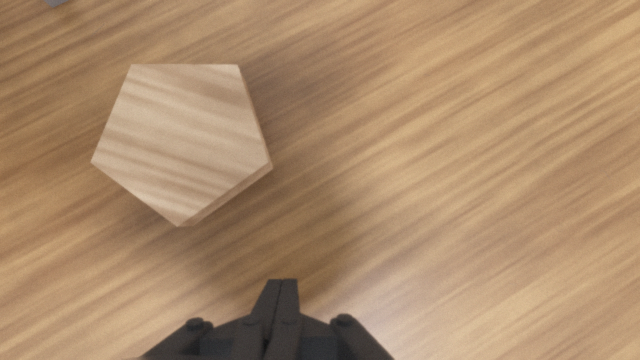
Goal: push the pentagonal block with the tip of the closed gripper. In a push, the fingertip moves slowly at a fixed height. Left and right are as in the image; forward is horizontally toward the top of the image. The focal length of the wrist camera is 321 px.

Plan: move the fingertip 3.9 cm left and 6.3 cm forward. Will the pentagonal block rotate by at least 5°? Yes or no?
No
